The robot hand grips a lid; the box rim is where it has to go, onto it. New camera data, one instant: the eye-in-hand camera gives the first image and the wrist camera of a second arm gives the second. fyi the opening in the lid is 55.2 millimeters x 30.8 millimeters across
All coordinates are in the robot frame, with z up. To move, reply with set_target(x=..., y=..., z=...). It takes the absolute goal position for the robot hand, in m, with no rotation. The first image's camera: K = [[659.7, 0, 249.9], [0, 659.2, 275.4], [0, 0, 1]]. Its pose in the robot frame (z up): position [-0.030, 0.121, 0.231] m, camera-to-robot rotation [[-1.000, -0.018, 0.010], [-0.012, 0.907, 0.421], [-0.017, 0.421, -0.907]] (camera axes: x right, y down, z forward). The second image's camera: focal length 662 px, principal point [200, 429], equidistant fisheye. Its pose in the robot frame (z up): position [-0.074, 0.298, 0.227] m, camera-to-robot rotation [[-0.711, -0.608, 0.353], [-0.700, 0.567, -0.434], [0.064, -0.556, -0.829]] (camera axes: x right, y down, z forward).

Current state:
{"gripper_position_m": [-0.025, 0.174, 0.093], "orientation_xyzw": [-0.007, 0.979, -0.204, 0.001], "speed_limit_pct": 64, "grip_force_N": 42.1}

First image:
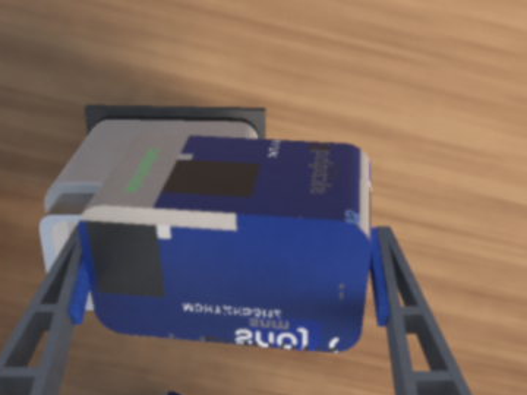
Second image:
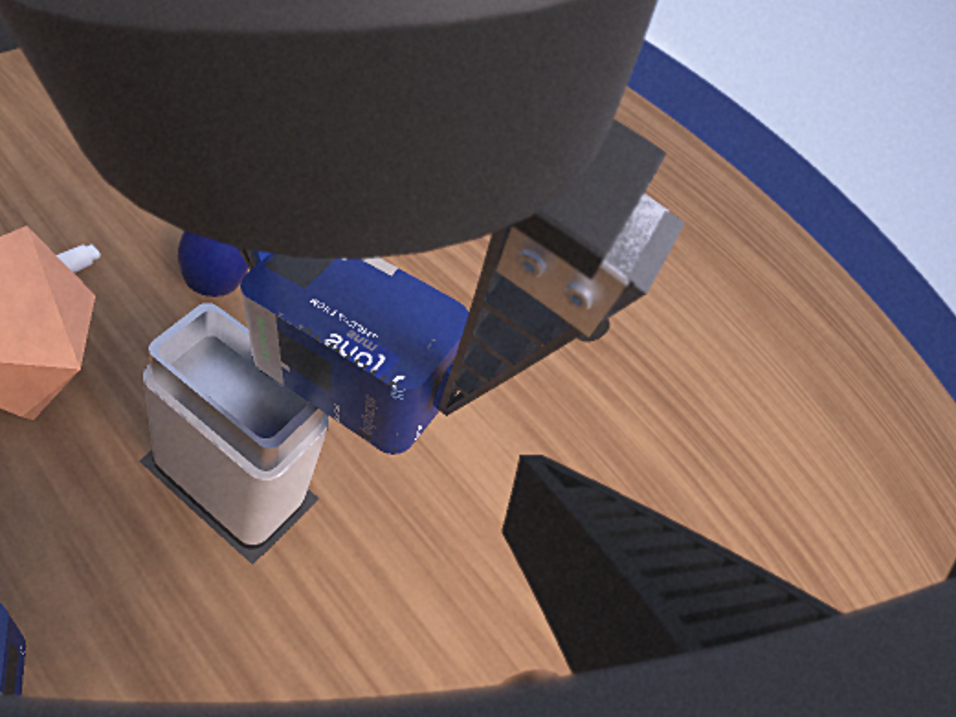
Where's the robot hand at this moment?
[-0.025, 0.174, 0.093]
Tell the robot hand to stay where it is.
set_target(x=-0.025, y=0.174, z=0.093)
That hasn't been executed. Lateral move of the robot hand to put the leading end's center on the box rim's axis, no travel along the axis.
set_target(x=0.002, y=0.195, z=0.091)
